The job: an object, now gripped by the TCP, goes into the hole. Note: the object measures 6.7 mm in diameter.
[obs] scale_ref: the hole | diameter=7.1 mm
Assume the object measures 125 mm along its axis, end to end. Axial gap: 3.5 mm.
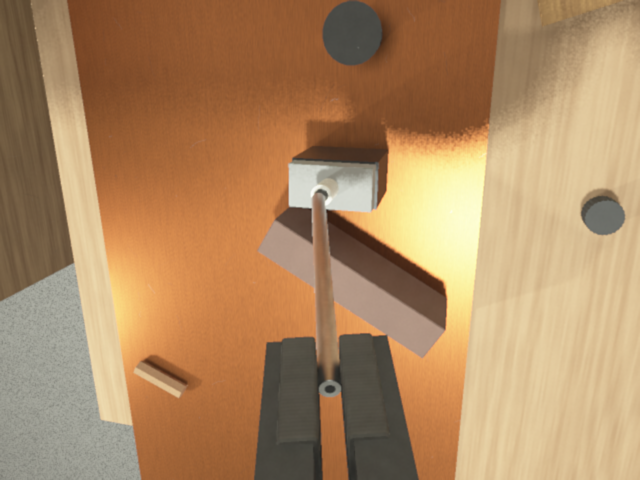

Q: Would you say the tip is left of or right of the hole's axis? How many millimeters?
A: Left, 1 mm
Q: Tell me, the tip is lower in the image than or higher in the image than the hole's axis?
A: Lower
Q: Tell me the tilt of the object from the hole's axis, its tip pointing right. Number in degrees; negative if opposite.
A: -16
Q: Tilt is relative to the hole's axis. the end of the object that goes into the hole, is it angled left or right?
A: left
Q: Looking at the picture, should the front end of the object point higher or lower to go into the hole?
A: lower
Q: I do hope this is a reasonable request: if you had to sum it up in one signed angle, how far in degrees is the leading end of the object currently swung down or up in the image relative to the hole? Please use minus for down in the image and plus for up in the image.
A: +10°
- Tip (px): (318, 199)
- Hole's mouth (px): (321, 195)
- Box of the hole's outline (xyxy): [314, 188, 328, 202]
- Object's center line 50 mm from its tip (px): (321, 251)
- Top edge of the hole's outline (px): (321, 188)
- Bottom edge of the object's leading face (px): (318, 205)
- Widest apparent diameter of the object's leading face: 14 px
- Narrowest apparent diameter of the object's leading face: 12 px
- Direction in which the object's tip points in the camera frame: [-0.03, -0.49, 0.87]
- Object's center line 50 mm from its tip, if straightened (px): (286, 229)
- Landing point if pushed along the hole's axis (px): (320, 197)
